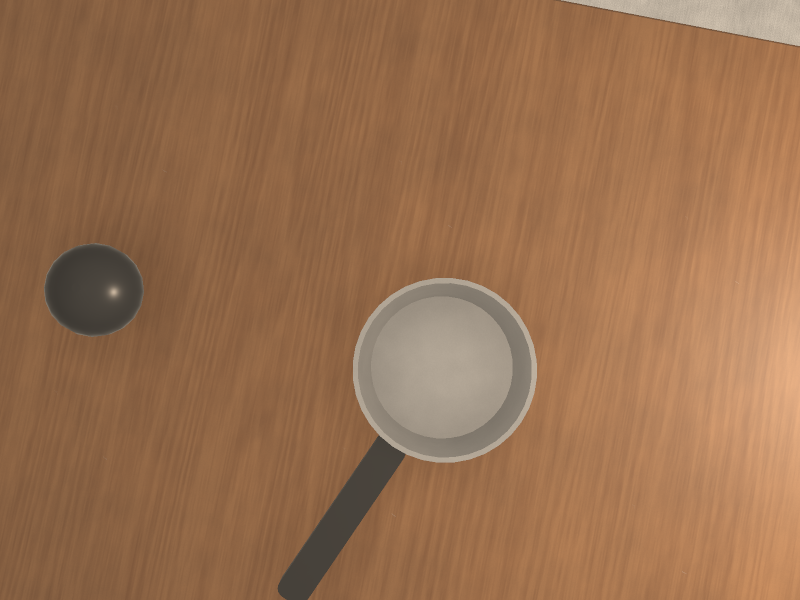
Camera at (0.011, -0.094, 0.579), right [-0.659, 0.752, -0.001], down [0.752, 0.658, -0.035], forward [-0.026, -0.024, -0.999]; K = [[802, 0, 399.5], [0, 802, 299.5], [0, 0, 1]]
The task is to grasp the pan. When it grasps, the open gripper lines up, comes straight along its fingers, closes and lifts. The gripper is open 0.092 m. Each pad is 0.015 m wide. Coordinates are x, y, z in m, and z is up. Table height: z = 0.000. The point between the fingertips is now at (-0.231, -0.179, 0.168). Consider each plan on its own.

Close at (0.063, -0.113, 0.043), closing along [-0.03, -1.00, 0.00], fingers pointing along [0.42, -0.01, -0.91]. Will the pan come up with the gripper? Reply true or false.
false

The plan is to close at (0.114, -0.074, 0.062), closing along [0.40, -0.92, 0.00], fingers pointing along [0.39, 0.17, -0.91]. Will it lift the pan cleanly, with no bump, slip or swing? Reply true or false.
false

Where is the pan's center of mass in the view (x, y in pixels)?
(433, 381)
